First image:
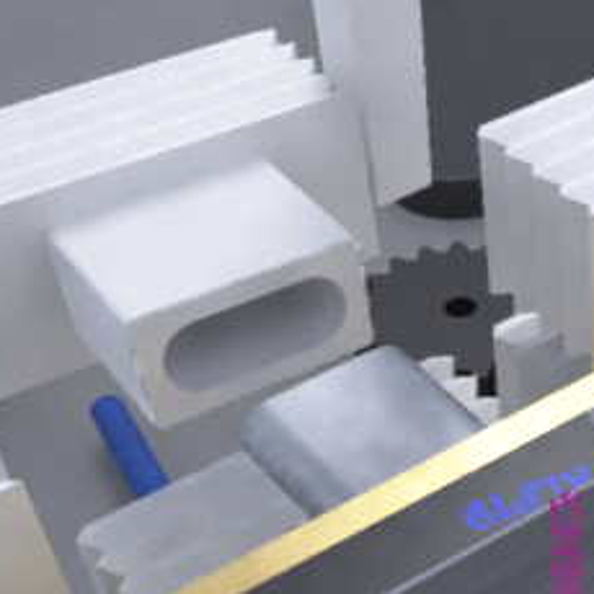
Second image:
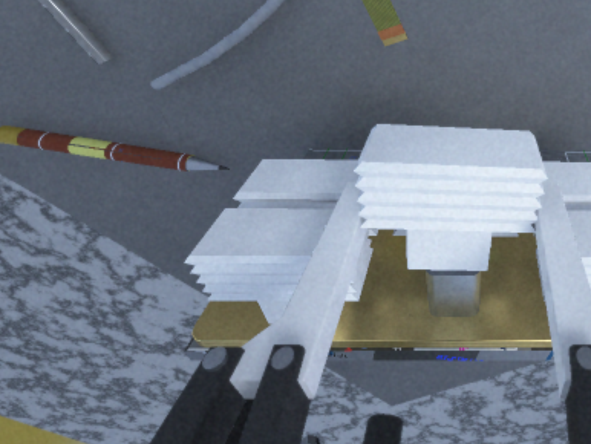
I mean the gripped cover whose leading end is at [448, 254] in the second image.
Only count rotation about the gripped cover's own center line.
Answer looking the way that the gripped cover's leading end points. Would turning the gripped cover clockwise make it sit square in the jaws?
yes
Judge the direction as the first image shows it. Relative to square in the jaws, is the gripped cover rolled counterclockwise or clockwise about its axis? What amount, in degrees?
2.1 degrees clockwise
